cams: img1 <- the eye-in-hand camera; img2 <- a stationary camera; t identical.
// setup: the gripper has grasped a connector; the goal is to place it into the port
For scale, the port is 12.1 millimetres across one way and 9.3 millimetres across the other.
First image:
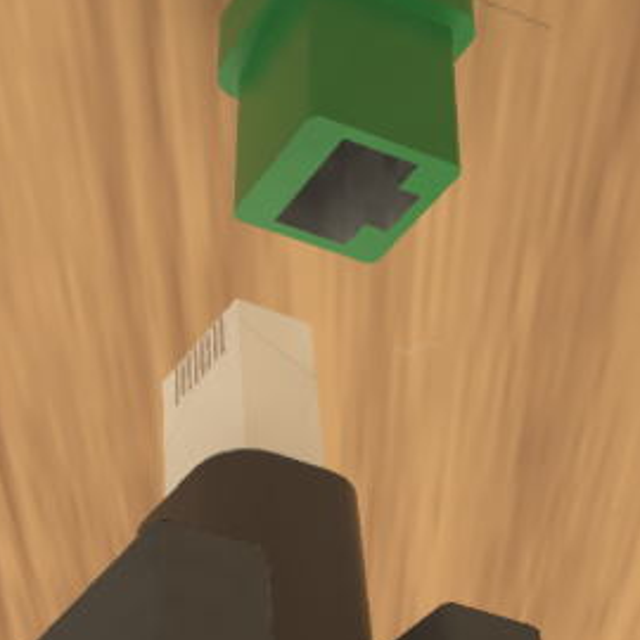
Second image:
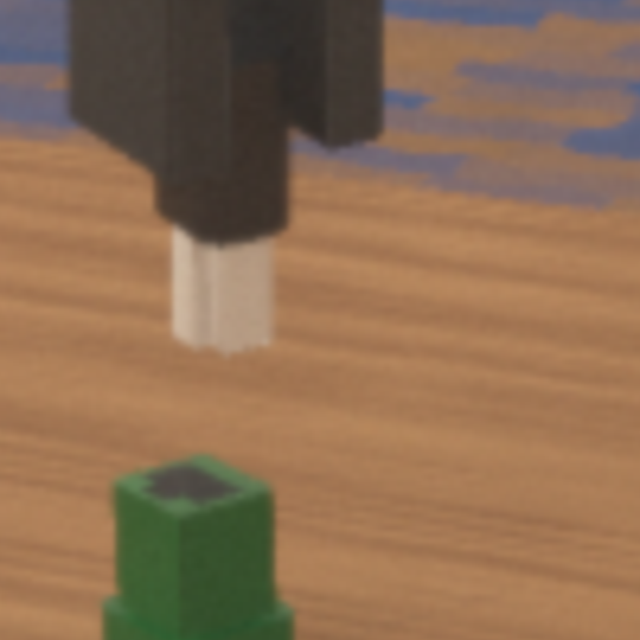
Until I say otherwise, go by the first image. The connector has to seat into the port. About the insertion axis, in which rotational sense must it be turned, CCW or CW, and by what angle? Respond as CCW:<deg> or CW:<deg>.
CCW:4.1
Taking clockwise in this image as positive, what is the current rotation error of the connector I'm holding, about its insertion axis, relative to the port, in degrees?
+4.1°
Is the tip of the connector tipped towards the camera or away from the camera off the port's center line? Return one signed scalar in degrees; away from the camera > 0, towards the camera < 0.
4.2
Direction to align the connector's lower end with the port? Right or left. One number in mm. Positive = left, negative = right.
-9
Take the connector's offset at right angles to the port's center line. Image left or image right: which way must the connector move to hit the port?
Image right
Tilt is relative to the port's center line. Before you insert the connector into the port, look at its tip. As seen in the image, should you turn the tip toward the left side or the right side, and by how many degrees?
The right side, 4.4 degrees
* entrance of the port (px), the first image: [344, 193]
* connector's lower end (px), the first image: [235, 351]
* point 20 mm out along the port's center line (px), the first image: [346, 393]
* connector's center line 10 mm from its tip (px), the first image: [241, 455]
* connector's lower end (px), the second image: [222, 332]
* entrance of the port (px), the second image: [192, 483]
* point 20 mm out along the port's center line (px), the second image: [185, 327]
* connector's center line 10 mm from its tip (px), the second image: [222, 257]
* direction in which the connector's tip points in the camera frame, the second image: [0.04, 0.93, 0.37]
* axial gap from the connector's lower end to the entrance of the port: 16 mm
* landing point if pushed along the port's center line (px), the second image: [227, 459]
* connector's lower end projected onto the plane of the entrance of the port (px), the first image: [240, 190]
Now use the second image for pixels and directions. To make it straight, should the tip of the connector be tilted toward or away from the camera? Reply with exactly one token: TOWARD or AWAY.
TOWARD
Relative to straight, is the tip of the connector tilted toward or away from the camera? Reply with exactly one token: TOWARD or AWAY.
AWAY
